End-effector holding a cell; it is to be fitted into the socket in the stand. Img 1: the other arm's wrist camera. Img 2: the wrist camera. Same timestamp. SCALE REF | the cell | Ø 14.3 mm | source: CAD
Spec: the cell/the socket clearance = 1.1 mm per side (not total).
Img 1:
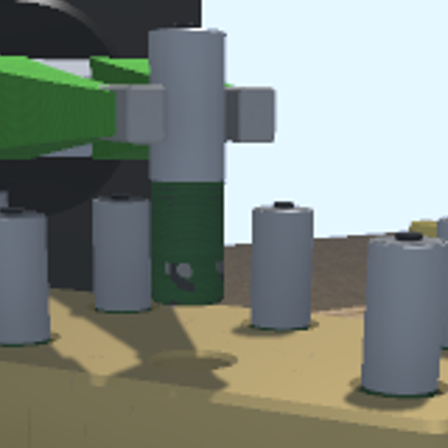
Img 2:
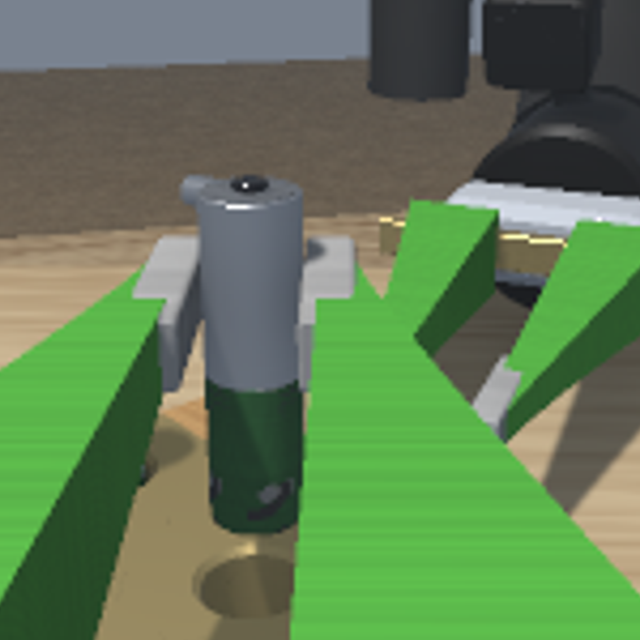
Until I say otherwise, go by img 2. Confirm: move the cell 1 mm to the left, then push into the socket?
Yes. It's already straight, so go ahead.
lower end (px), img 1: (187, 301)
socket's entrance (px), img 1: (192, 359)
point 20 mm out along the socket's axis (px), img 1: (192, 260)
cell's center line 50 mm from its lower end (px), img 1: (187, 30)
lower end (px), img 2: (258, 511)
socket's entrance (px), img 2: (253, 579)
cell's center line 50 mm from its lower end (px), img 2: (249, 189)
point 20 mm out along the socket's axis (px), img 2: (249, 464)
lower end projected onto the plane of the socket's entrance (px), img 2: (260, 579)
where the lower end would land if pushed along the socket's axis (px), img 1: (187, 360)
